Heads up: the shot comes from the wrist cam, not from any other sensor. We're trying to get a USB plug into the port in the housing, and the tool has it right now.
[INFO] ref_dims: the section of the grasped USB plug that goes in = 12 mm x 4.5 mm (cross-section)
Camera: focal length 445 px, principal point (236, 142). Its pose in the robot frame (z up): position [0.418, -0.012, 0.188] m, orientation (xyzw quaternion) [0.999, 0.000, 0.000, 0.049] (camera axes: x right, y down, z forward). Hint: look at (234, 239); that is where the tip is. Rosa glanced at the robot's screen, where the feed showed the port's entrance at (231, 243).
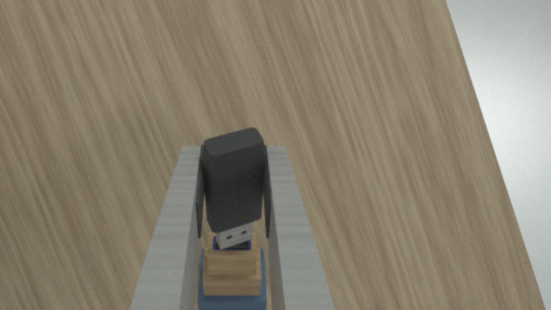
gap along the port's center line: 4 mm
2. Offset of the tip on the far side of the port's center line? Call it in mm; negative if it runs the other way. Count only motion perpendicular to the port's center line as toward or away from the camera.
-1
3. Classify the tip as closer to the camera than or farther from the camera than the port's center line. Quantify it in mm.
closer, 1 mm
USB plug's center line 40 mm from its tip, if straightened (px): (233, 158)
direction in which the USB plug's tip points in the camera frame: [0.00, 0.73, 0.68]
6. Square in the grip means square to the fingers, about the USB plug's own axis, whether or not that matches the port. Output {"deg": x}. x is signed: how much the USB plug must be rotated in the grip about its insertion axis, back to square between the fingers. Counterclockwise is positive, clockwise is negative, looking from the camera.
{"deg": -21.6}
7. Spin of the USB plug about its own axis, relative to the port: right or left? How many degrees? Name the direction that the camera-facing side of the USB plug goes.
right, 21.6°
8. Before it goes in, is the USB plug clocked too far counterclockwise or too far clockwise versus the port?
counterclockwise
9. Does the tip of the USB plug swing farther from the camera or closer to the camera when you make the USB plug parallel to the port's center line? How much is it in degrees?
0.0°
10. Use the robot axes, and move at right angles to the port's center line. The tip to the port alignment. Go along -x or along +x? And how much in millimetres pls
-x, 1 mm
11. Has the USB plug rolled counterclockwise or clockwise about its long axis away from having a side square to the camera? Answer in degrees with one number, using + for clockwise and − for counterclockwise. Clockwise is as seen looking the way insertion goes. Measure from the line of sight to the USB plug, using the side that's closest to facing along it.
-21.1
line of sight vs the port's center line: 34.3°
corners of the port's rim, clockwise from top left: (214, 237), (249, 237), (249, 248), (214, 248)
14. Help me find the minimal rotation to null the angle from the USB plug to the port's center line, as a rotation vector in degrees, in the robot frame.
[0, 0, 0]
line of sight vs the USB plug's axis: 34.7°
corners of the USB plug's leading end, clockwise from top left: (215, 239), (247, 229), (252, 239), (220, 250)
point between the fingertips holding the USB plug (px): (233, 161)
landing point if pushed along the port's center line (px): (234, 246)
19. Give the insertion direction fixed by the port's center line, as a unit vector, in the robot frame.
[0.00, -0.80, -0.61]
